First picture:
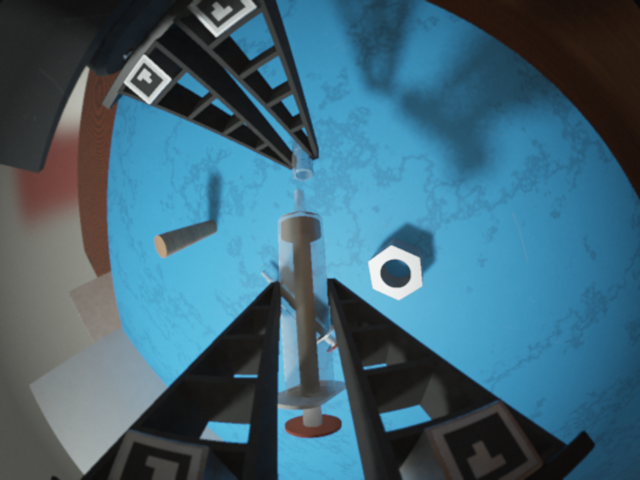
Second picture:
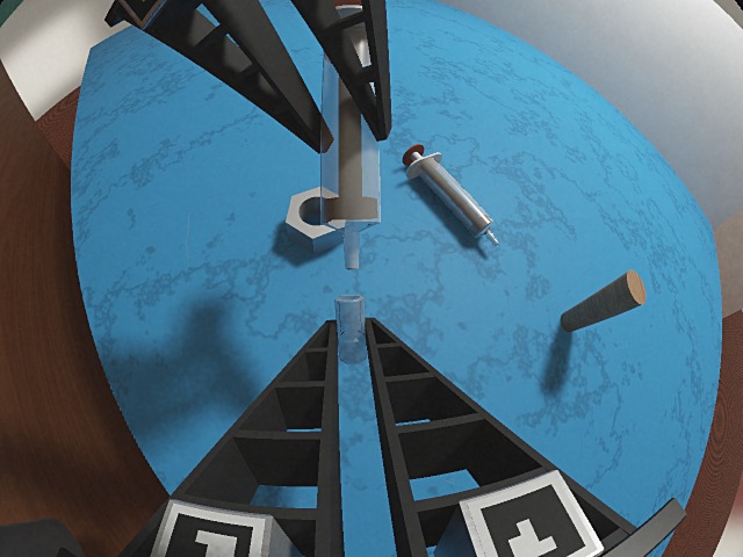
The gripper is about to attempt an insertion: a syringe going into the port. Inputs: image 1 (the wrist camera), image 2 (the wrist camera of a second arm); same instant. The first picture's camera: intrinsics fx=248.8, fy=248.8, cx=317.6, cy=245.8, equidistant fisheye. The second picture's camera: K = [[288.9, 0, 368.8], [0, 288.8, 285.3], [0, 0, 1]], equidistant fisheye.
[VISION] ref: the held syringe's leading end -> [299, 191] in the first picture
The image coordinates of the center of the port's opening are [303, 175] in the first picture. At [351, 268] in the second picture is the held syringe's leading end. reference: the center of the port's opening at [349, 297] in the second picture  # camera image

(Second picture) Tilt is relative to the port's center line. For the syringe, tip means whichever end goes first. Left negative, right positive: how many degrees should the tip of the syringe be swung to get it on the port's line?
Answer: 2°
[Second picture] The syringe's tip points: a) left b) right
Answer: a
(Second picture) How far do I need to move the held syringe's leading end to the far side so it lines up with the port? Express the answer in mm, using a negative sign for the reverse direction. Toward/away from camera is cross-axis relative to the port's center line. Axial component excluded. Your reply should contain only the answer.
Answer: 2
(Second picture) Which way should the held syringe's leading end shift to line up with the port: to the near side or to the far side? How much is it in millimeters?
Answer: far side, 2 mm
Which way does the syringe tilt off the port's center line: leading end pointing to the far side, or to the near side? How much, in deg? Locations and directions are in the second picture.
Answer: near side, 1 degree
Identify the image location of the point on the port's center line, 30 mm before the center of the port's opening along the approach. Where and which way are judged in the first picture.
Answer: [306, 230]
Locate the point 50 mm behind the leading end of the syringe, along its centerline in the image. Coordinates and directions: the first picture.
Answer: [304, 299]
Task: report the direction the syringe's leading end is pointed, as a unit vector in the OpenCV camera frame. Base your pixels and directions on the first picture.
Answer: [-0.07, -0.95, 0.30]
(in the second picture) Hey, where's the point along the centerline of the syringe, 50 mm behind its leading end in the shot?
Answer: [349, 124]
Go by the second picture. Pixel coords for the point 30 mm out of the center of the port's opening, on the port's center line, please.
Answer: [344, 210]
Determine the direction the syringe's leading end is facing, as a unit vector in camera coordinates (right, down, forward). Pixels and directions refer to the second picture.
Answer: [0.02, 0.99, 0.16]
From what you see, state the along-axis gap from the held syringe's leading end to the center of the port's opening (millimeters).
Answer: 10 mm
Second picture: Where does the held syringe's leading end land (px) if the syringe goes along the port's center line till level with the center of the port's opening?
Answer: [353, 298]
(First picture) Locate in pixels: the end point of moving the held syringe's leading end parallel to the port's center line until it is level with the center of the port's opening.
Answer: [298, 174]
